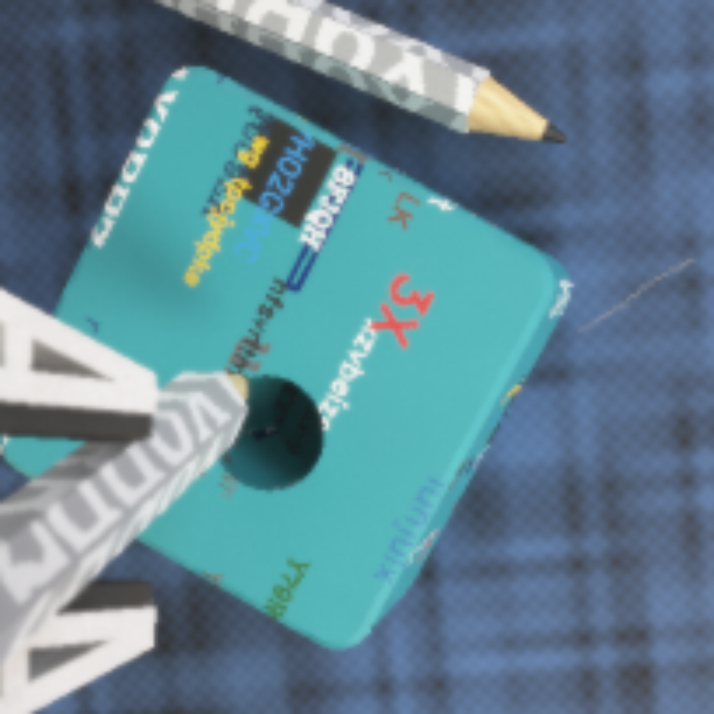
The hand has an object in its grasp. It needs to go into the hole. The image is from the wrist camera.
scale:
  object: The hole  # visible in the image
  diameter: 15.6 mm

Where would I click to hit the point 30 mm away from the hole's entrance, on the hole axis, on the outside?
[191, 458]

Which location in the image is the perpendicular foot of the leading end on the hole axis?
[235, 443]

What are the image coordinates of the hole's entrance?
[267, 433]

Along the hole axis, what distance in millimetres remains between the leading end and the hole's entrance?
14 mm

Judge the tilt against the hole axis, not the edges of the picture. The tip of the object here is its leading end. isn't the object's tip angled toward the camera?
yes

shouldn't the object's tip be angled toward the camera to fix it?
no

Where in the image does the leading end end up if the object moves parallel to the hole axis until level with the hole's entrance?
[275, 372]

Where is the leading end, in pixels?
[244, 378]

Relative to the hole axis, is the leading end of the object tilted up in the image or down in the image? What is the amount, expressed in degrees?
Up, 11°

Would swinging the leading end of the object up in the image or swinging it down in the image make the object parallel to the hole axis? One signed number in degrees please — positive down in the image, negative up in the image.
11

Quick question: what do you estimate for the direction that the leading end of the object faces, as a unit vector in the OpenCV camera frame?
[0.11, -0.31, 0.94]

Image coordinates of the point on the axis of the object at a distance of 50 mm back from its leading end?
[80, 514]
